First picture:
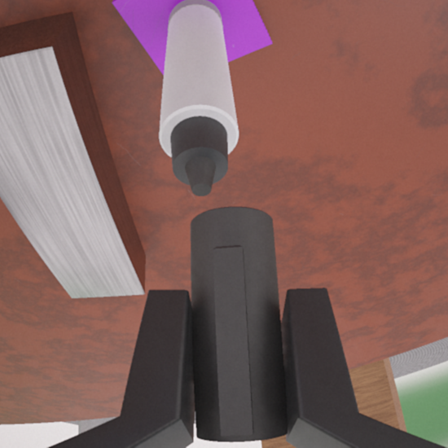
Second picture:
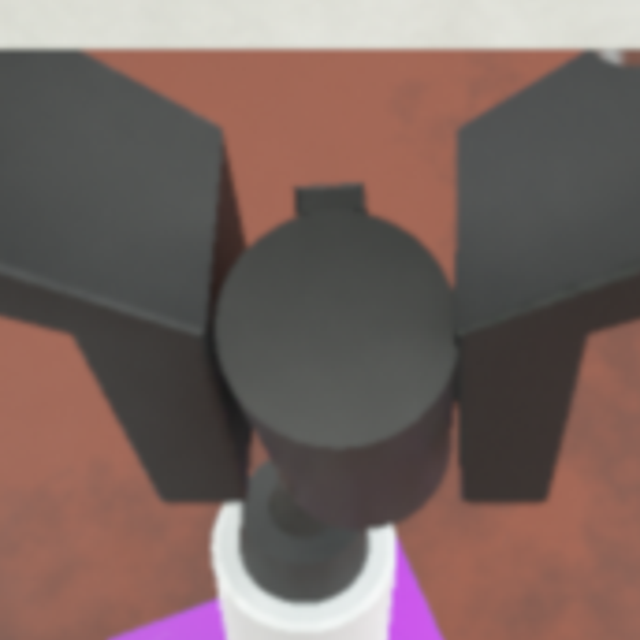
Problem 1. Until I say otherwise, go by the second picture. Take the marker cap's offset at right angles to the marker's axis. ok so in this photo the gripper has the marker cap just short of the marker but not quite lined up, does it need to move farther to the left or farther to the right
farther to the left

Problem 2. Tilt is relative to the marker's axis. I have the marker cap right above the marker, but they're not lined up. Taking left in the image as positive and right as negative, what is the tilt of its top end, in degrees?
3.4°

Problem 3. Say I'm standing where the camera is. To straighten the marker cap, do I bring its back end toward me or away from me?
Away

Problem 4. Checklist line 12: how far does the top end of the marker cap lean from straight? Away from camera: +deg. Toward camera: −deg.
-14.7°

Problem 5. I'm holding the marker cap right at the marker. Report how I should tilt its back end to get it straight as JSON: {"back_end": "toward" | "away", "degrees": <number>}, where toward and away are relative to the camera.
{"back_end": "away", "degrees": 14.7}
